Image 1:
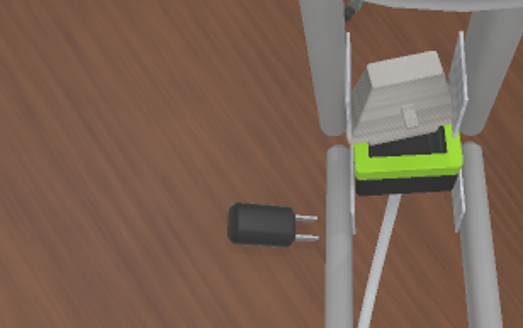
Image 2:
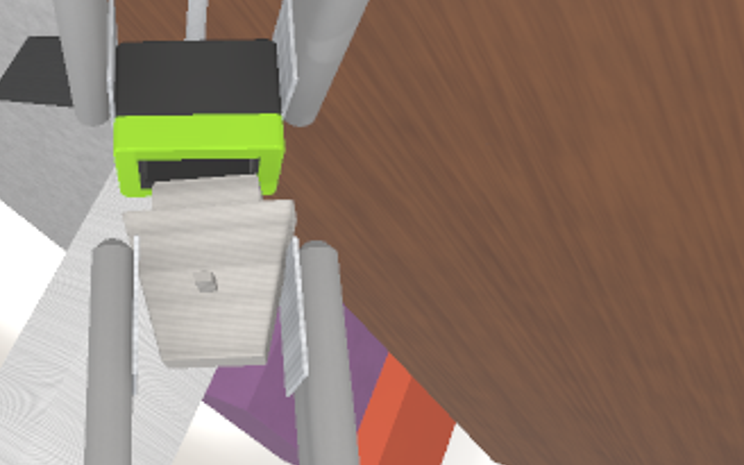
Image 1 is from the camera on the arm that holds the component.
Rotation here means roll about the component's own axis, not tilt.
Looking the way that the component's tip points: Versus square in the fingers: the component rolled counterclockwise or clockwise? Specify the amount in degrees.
counterclockwise, 13°

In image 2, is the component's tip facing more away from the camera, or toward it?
away

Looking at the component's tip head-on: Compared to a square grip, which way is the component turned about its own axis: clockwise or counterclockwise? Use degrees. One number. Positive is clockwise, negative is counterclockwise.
13

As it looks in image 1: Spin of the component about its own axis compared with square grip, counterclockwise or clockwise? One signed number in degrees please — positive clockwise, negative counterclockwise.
-13

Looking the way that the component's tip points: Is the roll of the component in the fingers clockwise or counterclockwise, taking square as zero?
counterclockwise

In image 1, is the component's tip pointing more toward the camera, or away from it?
away
